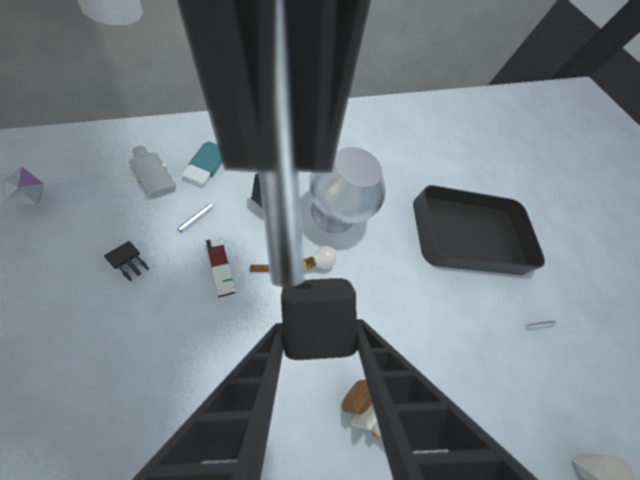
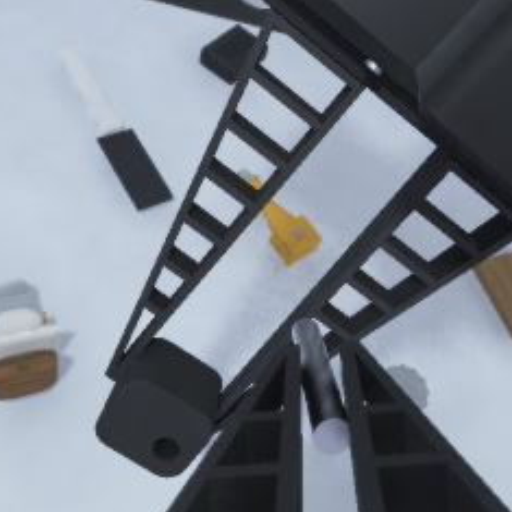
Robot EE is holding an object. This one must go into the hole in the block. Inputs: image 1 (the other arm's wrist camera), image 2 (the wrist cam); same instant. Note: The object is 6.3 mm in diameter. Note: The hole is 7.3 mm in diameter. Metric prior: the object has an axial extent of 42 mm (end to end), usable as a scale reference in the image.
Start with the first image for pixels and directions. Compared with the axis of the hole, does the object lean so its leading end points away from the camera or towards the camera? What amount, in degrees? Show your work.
If it were straight, the object would be seen about 73° from end-on
It's seen about 65° from end-on
Its tail end leans 73 - 65 = 8° towards the camera, so its leading end points away from the camera
So: away, 8°

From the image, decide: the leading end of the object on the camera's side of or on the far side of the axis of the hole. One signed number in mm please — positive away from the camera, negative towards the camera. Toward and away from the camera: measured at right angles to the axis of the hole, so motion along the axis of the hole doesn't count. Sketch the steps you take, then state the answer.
The first image: leading end at (287, 279), hole at (302, 285)
The second image: leading end at (305, 331), hole at (166, 450)
Let g be the gap along the axis, d the offset away from the first image's camera, and s the offset to the right in the first image
s ≈ -3.6 mm
In the first image it looks 1.4 mm out along the axis: 0.95 g + 0.31 d + 0.01 s = 1.4
In the second image it looks -29.8 mm out along the axis: 0.64 g + 0.73 d - 0.24 s = -29.8
Solving: g = 21.3 mm, d = -60.7 mm
So: -60.7

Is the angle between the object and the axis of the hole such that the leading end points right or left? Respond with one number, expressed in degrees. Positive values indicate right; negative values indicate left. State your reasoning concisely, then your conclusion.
Leading end at (287, 279)
20 mm back along its center line: (278, 165)
If it were straight, that would be at (280, 165)
The difference has a component of 1.4 px left
At about 6.1 px/mm, that's 1.4 / 6.1 = 0.2 mm
Its tail end leans asin(0.2 / 20) = 1° that way, so its leading end points right
So: 1

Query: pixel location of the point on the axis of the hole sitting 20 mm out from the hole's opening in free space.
(299, 236)

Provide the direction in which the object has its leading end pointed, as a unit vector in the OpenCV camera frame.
[0.04, 0.95, 0.32]

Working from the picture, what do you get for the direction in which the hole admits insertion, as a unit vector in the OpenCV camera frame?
[0.04, 0.98, 0.18]

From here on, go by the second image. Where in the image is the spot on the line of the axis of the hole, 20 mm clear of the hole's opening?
(149, 505)

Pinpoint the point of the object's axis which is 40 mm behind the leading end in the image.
(331, 428)

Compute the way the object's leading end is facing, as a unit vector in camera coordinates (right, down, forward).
[-0.12, -0.16, 0.98]

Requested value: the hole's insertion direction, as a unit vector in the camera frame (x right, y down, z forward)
[-0.03, -0.27, 0.96]

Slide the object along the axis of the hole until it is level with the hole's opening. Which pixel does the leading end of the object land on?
(305, 289)

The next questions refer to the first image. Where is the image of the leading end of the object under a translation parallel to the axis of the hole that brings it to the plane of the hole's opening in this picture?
(294, 385)
